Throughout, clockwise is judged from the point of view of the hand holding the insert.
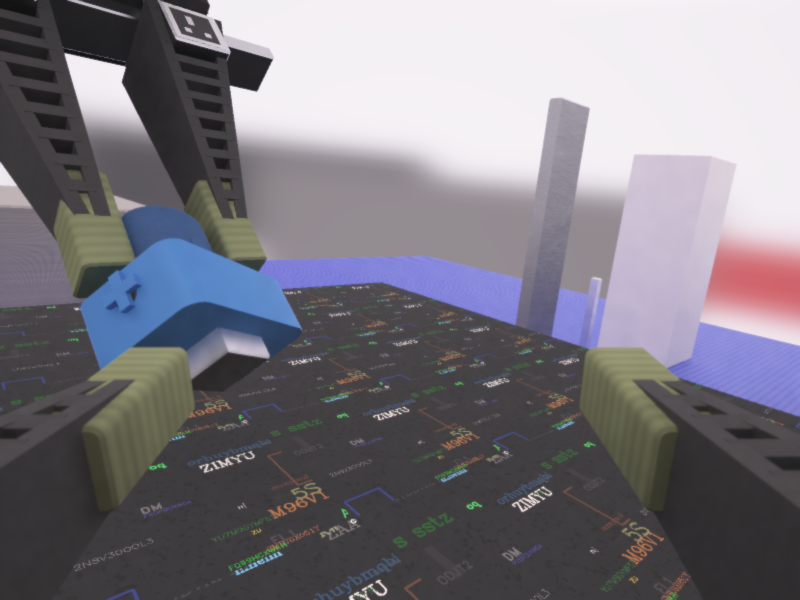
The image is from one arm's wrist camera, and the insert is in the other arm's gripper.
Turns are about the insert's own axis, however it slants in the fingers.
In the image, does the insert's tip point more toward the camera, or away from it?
Toward
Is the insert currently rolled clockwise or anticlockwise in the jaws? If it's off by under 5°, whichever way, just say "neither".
Anticlockwise
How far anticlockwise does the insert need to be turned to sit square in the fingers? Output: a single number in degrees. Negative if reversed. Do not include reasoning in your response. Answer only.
-29
